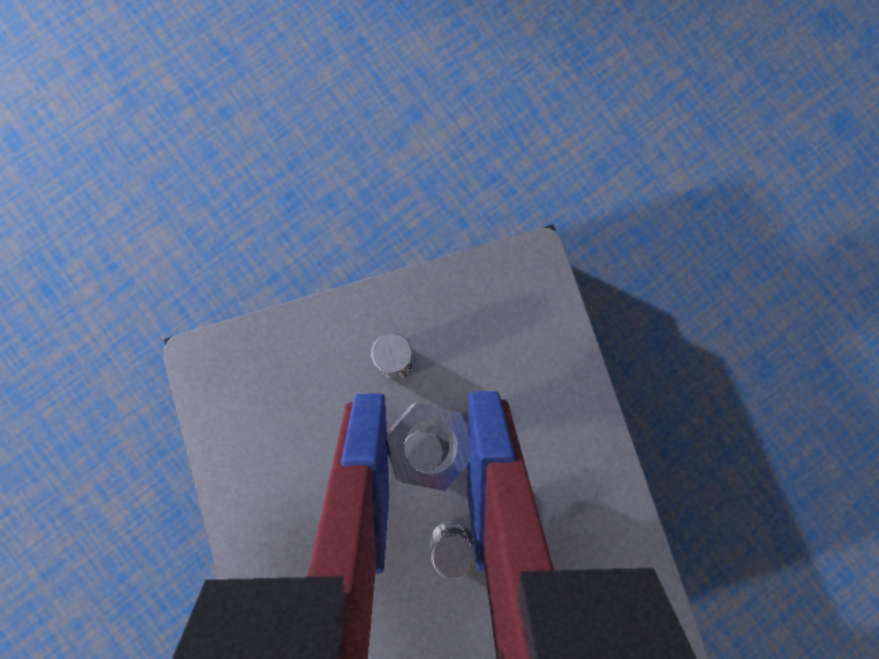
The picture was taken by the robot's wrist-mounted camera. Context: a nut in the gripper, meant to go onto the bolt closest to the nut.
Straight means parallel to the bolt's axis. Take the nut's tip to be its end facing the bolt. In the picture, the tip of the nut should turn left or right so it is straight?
right

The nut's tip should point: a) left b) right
b

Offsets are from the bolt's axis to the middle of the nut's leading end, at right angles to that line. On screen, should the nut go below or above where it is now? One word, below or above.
below

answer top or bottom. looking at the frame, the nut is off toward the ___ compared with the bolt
top

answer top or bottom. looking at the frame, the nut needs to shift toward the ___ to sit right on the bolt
bottom

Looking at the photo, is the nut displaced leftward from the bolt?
No

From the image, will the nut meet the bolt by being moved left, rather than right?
Yes

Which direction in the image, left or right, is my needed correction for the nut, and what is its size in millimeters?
Left, 1 mm
